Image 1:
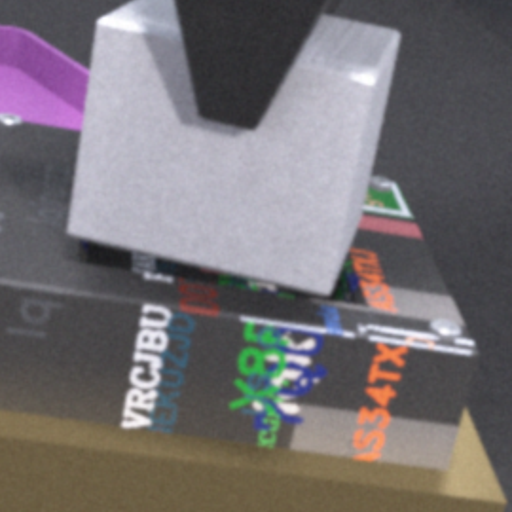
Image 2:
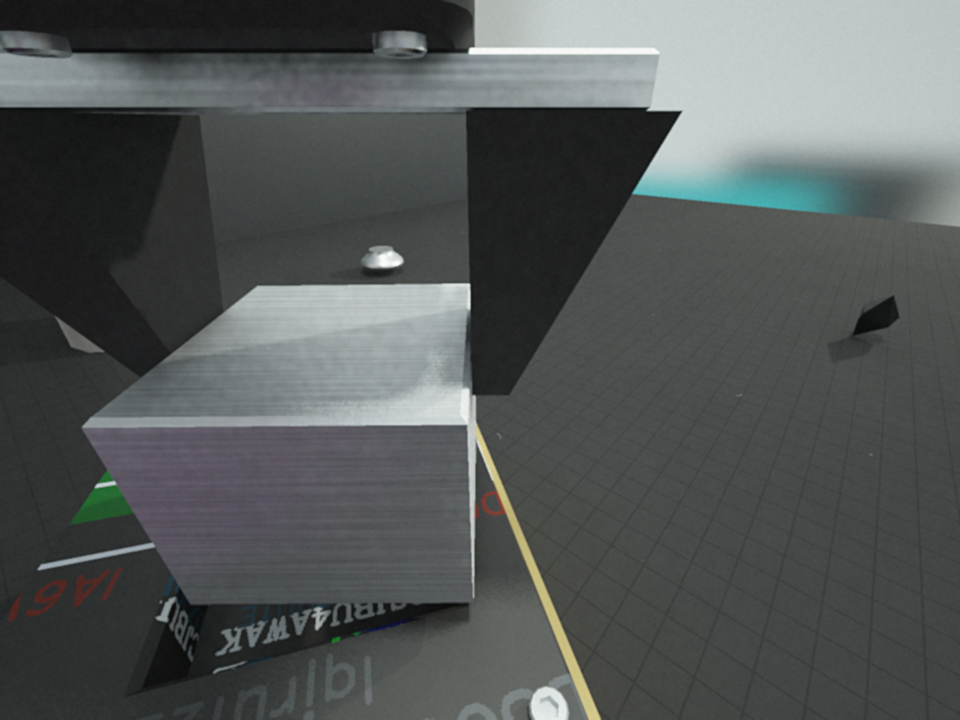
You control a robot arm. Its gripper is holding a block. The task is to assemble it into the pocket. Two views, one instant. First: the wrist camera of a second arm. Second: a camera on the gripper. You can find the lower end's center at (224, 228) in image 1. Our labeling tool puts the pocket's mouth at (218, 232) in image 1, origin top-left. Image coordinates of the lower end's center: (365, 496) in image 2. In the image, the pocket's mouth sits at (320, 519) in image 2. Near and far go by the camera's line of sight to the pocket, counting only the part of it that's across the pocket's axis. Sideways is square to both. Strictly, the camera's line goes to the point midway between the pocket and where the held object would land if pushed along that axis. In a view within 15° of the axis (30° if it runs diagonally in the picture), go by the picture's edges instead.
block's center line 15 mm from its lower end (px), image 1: (238, 151)
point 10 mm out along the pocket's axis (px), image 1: (228, 183)
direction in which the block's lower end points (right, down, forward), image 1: [-0.19, 0.92, 0.35]
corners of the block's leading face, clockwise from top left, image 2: (298, 429), (472, 427), (468, 600), (200, 602)
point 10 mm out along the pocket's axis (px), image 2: (311, 485)
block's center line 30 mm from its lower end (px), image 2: (340, 376)
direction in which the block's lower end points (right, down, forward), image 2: [0.01, 0.86, 0.50]
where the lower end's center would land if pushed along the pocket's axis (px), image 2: (368, 511)
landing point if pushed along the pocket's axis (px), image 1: (219, 251)
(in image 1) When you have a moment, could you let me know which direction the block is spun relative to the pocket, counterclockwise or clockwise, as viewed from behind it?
Clockwise
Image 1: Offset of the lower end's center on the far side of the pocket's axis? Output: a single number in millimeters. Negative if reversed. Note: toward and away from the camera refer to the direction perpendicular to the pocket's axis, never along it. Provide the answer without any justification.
-10
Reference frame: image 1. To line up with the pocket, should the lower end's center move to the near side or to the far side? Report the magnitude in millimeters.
far side, 10 mm
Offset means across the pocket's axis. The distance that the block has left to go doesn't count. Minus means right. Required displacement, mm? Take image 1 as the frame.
1 mm
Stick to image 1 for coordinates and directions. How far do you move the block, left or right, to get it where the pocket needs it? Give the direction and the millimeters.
1 mm left
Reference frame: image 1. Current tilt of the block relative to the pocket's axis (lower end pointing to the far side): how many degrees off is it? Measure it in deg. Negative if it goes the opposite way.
-1
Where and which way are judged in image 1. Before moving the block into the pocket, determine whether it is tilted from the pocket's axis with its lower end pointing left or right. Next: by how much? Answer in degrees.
right, 1 degree
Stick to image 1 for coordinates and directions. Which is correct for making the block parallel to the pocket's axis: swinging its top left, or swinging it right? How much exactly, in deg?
right, 1 degree
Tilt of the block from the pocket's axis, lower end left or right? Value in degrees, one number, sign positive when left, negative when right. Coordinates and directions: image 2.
-1
